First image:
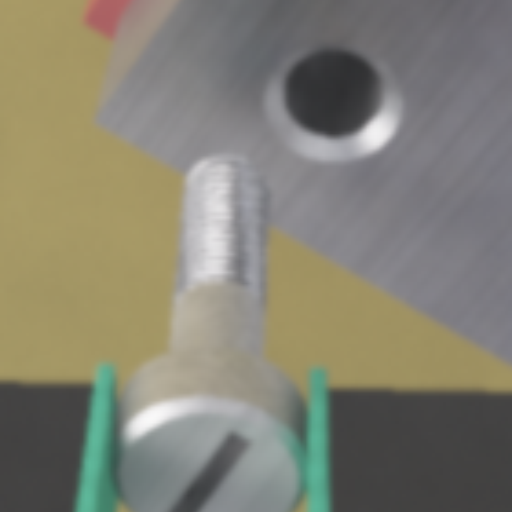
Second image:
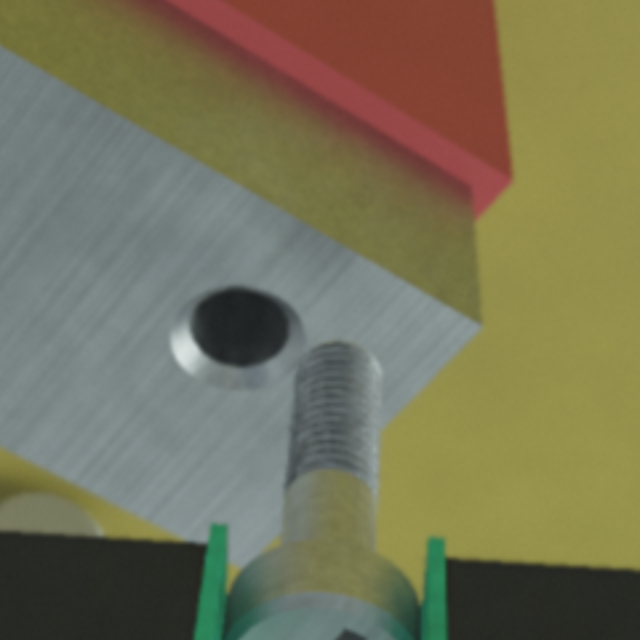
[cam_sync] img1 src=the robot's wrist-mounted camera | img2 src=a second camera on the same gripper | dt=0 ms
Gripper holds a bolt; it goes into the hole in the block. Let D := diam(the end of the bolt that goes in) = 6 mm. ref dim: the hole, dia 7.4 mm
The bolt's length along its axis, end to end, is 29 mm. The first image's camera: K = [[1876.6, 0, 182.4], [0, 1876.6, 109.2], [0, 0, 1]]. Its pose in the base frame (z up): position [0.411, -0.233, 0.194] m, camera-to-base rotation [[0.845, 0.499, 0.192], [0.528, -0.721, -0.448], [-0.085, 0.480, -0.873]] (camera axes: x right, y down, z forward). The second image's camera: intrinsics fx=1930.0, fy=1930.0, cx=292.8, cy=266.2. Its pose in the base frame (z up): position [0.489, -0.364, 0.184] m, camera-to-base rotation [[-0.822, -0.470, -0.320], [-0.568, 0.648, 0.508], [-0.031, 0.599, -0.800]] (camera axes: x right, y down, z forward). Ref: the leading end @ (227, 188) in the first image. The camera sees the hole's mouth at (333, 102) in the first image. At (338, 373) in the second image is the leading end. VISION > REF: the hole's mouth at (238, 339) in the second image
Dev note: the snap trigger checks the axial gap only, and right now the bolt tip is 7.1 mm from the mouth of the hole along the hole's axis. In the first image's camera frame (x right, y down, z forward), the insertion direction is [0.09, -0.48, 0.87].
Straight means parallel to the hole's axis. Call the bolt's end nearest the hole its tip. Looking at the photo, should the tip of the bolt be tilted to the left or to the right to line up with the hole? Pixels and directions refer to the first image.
To the right.

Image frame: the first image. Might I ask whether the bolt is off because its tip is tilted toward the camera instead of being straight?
Yes

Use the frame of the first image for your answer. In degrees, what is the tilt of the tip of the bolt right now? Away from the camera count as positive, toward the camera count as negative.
-4°

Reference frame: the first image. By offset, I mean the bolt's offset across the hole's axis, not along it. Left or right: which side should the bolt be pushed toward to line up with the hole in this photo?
right

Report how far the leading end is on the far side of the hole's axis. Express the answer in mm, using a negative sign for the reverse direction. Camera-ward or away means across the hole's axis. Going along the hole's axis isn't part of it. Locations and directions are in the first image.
+3.6
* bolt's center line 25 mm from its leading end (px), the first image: (211, 435)
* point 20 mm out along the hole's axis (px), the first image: (328, 255)
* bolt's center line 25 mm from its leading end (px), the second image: (322, 629)
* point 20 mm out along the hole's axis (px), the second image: (221, 536)
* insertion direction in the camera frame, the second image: [0.03, -0.60, 0.80]
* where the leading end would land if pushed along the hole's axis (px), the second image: (339, 309)
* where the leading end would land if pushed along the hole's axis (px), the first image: (233, 138)

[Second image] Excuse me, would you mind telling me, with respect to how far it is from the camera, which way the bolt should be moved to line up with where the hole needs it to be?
Farther from the camera
